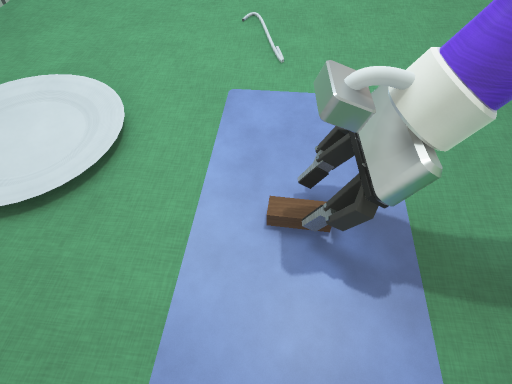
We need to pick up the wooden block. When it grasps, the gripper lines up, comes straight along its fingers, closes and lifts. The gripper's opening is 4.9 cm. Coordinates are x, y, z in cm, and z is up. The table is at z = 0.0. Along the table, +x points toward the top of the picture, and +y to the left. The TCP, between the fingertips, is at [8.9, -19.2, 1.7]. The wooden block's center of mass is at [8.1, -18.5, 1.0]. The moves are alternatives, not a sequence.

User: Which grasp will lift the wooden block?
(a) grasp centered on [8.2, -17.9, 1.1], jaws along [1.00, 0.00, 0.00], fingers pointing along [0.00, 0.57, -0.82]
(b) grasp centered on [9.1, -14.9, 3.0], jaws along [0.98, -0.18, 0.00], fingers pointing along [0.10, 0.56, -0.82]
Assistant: (a)

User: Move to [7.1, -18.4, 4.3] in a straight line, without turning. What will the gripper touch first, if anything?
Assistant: Nothing

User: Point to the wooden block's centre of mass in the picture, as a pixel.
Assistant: [299, 213]

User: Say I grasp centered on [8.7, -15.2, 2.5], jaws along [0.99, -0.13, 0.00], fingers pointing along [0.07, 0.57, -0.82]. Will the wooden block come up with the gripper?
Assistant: No

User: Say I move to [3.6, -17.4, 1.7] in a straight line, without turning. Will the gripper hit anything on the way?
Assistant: Yes
